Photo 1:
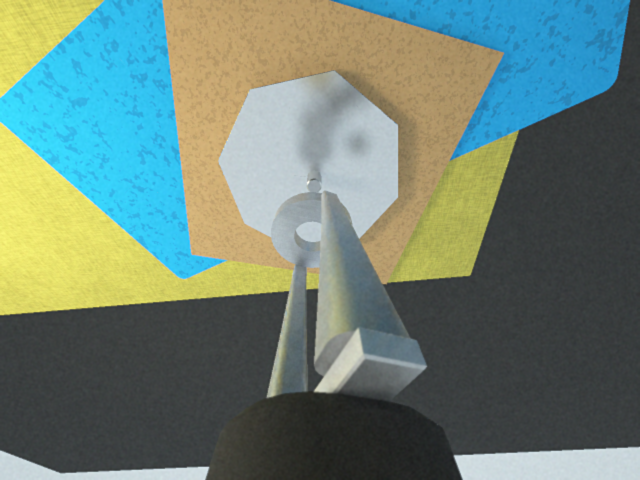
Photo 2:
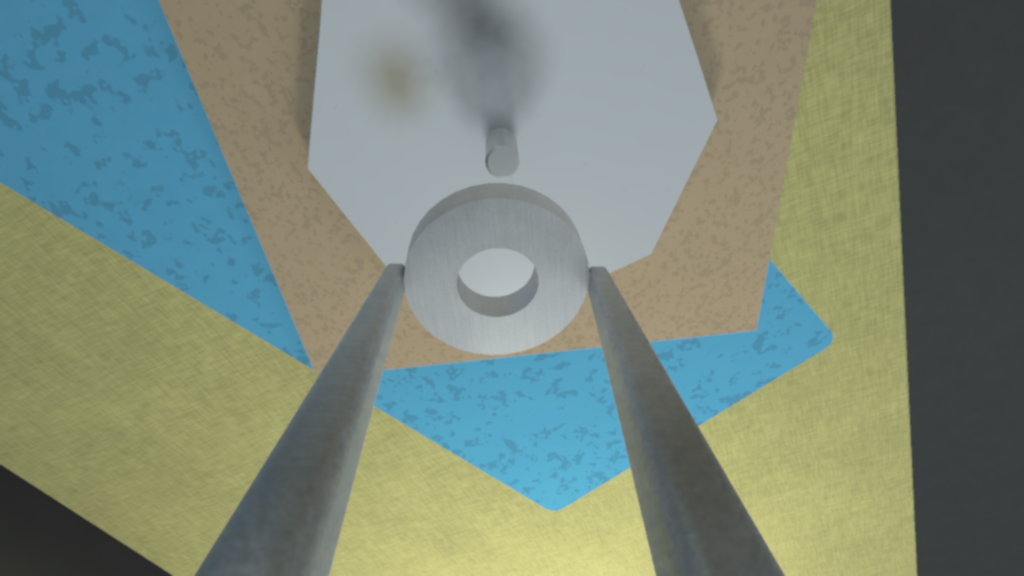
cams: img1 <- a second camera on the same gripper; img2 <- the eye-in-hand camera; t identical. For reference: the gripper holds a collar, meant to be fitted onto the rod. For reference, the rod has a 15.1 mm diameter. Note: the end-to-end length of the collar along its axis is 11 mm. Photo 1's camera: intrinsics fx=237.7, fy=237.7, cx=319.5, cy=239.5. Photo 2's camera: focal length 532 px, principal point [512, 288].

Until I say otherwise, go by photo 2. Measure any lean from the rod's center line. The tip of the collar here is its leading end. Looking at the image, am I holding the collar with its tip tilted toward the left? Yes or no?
Yes
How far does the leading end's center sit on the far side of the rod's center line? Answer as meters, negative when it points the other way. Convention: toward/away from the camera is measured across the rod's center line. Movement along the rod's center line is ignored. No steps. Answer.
0.001
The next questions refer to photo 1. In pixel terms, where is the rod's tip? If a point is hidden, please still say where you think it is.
[314, 186]
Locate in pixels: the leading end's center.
[312, 228]
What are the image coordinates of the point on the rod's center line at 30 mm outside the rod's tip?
[313, 199]
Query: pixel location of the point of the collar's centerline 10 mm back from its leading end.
[312, 236]
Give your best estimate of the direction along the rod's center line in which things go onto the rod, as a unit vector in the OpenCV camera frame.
[-0.01, -0.56, 0.83]
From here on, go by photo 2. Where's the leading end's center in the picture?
[495, 264]
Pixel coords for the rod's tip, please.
[502, 162]
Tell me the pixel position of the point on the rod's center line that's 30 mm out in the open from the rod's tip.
[503, 190]
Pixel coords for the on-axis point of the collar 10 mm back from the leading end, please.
[497, 282]
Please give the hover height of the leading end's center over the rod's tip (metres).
0.085 m
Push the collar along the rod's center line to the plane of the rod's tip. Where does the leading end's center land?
[494, 165]
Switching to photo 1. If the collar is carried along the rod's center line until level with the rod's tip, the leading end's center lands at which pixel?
[314, 182]
